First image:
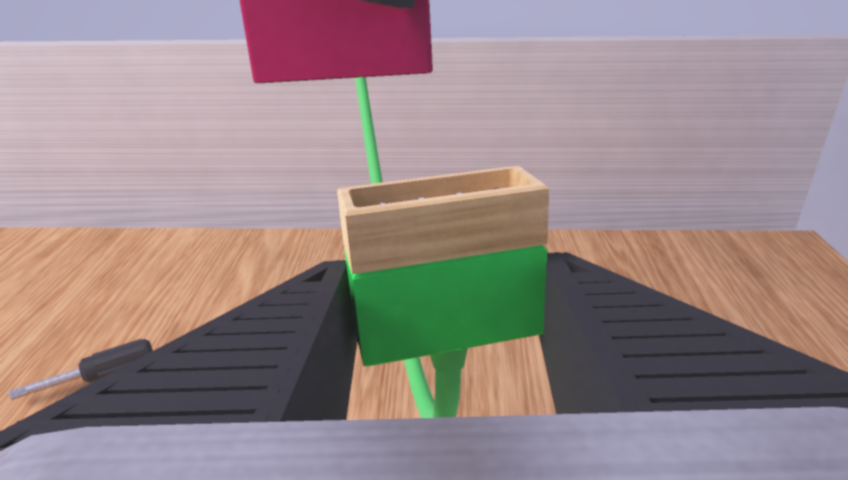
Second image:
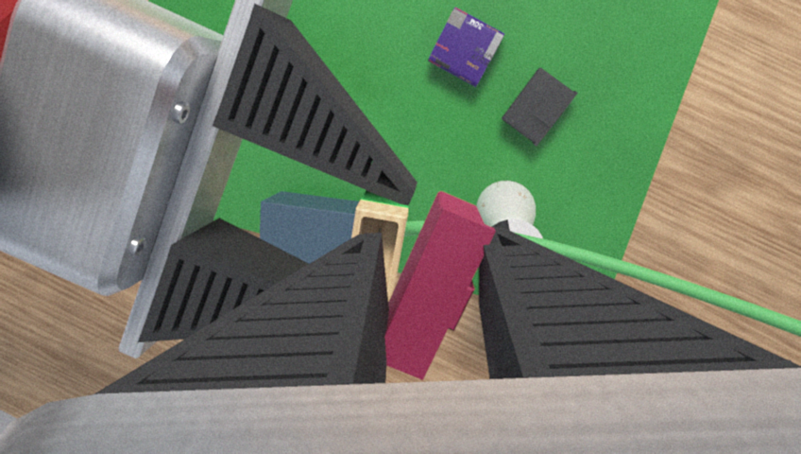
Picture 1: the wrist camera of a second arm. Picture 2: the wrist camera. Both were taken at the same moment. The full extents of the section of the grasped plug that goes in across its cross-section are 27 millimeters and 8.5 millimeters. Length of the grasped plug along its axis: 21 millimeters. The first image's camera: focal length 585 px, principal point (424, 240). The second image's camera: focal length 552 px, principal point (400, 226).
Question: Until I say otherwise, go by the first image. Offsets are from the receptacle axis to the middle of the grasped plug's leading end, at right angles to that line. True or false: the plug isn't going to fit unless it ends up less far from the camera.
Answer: True
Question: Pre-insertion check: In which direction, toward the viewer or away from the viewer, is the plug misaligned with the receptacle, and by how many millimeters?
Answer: Away from the viewer, 9.8 mm
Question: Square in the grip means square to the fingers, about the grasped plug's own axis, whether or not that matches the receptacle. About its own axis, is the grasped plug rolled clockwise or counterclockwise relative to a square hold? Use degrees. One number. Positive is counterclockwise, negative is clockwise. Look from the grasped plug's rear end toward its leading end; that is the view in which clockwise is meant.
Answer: -27
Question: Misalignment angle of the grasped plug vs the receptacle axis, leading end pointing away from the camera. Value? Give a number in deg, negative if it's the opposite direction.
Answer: 0
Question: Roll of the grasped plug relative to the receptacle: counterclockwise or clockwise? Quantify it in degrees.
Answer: 13 degrees clockwise
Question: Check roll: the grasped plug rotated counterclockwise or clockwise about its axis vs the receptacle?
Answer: Clockwise
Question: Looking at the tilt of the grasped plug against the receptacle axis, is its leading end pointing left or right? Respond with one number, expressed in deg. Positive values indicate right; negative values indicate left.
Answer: 0
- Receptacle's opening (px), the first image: (440, 186)
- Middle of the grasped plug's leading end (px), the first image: (345, 74)
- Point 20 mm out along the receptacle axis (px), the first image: (433, 48)
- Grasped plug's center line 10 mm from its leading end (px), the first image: (338, 5)
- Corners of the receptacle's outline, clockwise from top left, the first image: (347, 189), (514, 168), (535, 184), (354, 208)
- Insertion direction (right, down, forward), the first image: [0.06, 0.91, 0.41]
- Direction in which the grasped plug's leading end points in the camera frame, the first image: [0.06, 0.91, 0.41]
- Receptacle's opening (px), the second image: (371, 275)
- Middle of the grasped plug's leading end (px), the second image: (430, 259)
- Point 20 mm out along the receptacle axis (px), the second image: (362, 308)
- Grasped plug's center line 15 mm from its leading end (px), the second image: (432, 285)
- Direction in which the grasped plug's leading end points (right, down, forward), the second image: [0.04, -0.24, 0.97]
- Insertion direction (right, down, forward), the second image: [0.04, -0.24, 0.97]
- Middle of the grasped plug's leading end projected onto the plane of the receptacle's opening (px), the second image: (429, 237)
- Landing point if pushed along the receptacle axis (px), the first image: (356, 173)
